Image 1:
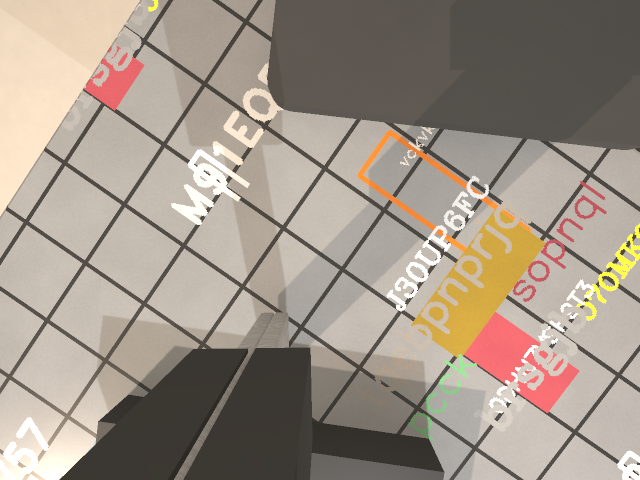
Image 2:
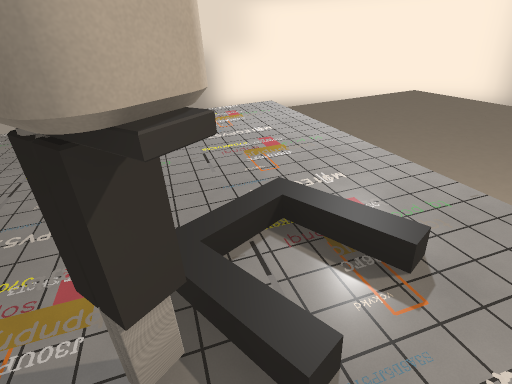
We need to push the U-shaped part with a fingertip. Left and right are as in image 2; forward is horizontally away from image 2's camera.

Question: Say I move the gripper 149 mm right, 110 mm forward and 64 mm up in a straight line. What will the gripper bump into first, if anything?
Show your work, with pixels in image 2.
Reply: Path of the gripper's tip: (158, 367) to (403, 141)
Height above the table: 5 mm to 70 mm
After 24 mm, a finger hits the U-shaped part at (220, 304).
Answer: The U-shaped part
